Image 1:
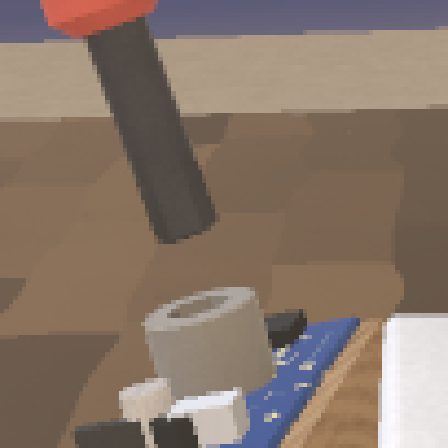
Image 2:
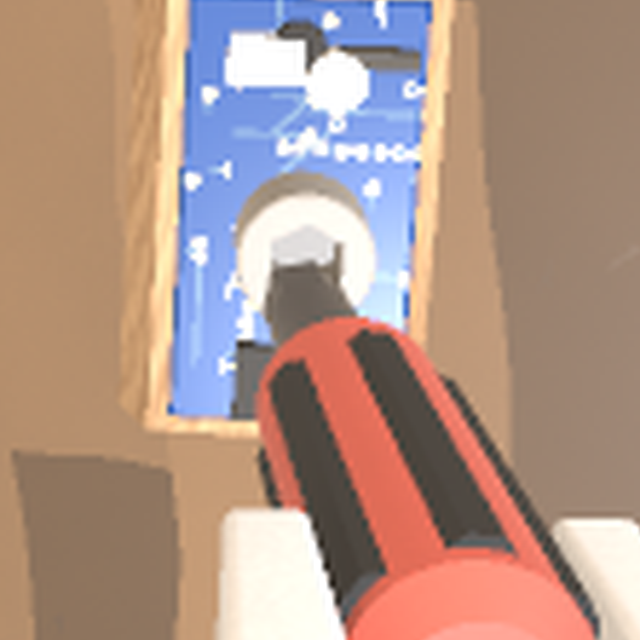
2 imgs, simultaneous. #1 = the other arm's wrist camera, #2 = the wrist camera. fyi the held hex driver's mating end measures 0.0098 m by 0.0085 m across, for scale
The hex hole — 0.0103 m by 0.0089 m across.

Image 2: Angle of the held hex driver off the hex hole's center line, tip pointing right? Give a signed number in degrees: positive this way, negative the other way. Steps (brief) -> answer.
Tip at [301, 296]
50 mm back along its center line: [371, 457]
If it were straight, that would be at [327, 458]
The difference has a component of 43.3 px right
At about 11.06 px/mm, that's 43.3 / 11.06 = 3.9 mm
Its back end leans asin(3.9 / 50) = 4° that way, so its tip points left
Final answer: -4
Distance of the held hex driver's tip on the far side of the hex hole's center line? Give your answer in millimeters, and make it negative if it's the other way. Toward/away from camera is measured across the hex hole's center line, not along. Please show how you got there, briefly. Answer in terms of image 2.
Image 2: tip at [301, 296], hex hole at [306, 263]
Image 1: tip at [188, 233], hex hole at [199, 306]
Let g be the gap along the axis, d the offset away from image 2's camera, and s the offset to the right in image 2
s ≈ -1.3 mm
In image 2 it looks 3.8 mm out along the axis: 0.28 g + 0.96 d + 0.01 s = 3.8
In image 1 it looks 10.8 mm out along the axis: 0.97 g + 0.22 d + 0.03 s = 10.8
Solving: g = 11.0 mm, d = 0.8 mm
Final answer: 0.8
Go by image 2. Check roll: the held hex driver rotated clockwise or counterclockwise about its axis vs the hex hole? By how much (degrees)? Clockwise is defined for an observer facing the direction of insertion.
Clockwise, 12°
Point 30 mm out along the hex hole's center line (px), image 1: [146, 115]
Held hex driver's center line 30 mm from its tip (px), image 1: [121, 46]
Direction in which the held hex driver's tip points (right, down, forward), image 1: [0.33, 0.94, 0.04]
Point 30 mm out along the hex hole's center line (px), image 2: [320, 339]
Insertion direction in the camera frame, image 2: [0.06, -0.22, 0.97]
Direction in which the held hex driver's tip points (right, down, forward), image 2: [-0.02, -0.22, 0.98]
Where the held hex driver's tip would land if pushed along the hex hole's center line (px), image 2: [297, 270]
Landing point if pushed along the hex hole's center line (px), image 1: [207, 302]
